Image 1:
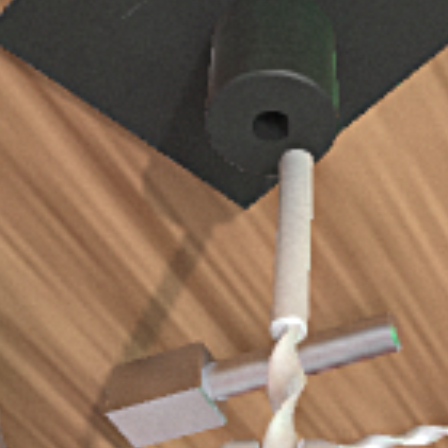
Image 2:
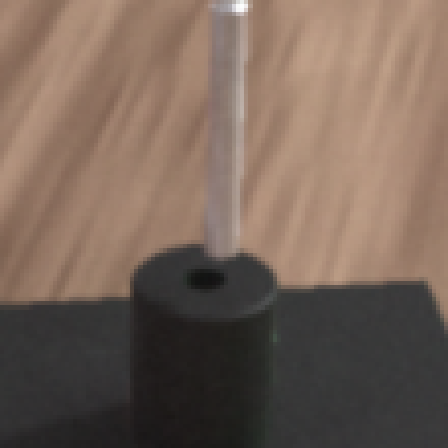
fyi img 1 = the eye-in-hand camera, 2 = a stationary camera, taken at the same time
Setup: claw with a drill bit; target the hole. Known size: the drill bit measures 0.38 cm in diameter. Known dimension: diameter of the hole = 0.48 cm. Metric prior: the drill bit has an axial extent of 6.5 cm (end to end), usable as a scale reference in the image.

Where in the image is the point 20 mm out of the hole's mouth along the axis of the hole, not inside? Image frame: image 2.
(209, 119)
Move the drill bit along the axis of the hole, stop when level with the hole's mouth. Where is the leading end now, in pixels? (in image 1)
(296, 134)
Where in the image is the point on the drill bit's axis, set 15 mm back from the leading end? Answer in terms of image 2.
(224, 127)
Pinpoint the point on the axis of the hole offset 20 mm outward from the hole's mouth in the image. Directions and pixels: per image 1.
(269, 235)
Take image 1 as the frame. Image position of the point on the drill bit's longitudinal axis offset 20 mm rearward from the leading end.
(291, 271)
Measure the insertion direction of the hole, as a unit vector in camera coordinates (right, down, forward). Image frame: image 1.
[0.01, -0.75, 0.66]
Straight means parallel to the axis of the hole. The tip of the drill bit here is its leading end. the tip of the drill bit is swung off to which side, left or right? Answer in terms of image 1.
right
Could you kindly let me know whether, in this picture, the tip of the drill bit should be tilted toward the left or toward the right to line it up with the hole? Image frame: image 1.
The tip should be tilted toward the left.
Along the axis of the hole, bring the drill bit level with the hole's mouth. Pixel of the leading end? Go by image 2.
(219, 293)
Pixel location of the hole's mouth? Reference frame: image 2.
(204, 279)
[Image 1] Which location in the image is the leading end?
(296, 160)
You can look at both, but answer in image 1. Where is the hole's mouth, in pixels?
(271, 126)
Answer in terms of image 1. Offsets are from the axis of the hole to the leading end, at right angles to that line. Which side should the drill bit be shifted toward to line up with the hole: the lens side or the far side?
the lens side
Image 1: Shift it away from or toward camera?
Toward
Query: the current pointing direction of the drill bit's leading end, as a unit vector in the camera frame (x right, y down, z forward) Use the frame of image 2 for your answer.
[0.03, 0.88, 0.47]
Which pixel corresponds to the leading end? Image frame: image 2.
(221, 252)
